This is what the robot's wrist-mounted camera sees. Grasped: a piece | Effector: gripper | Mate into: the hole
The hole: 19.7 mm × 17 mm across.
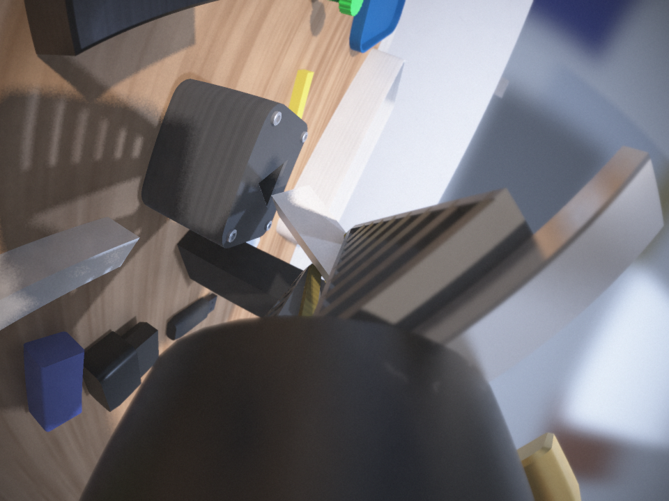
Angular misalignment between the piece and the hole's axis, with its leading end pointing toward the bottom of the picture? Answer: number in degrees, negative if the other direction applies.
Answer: -26
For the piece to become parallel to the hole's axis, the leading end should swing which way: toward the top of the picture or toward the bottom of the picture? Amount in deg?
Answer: 26° down
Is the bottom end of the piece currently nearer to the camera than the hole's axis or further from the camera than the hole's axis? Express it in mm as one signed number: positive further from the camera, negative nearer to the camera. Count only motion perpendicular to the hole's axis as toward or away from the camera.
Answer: 0
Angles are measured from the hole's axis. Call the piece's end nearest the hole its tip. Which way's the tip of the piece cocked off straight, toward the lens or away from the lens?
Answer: Away
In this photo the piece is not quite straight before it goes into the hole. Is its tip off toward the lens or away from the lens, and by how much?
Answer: Away from the lens, 13°
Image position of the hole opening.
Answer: [272, 184]
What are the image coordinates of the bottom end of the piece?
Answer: [286, 199]
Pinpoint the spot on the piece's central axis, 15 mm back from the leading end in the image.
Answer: [308, 228]
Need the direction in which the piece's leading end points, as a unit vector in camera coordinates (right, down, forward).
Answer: [-0.58, -0.78, 0.22]
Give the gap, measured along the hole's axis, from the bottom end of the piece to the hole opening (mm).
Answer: 8
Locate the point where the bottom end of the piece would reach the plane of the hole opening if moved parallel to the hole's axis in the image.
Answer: [269, 191]
